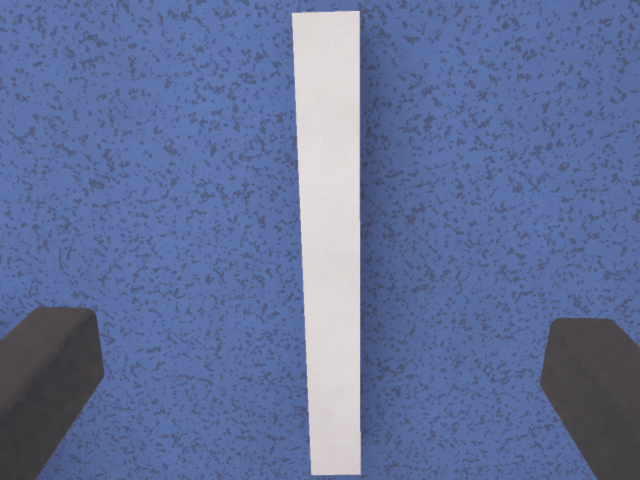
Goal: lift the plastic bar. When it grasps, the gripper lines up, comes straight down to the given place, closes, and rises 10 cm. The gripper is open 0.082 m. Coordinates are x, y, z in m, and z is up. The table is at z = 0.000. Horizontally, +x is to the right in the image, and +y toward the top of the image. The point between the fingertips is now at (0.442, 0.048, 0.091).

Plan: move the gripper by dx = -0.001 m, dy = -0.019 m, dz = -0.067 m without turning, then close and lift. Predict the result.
The fingers miss it, and close on air.

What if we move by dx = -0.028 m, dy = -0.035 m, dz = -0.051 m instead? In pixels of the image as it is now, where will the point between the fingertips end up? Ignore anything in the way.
(230, 358)

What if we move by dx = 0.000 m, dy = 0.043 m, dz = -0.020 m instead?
(323, 96)

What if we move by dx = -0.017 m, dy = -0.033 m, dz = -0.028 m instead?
(258, 398)

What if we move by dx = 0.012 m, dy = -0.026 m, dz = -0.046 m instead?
(366, 343)

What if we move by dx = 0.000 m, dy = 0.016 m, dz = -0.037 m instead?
(323, 206)

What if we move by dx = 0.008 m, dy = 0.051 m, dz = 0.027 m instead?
(397, 63)

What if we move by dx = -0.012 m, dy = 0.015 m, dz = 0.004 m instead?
(249, 283)

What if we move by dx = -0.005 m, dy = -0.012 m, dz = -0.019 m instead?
(299, 348)
